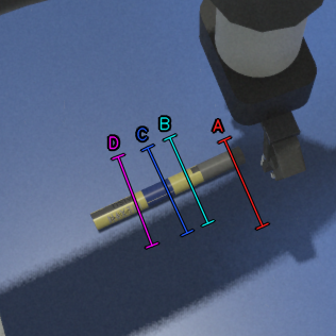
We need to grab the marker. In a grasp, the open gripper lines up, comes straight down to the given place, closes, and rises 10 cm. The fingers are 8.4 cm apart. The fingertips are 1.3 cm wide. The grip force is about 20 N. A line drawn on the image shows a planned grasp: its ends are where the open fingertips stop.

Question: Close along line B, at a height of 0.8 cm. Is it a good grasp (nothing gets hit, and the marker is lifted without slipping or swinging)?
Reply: Yes.
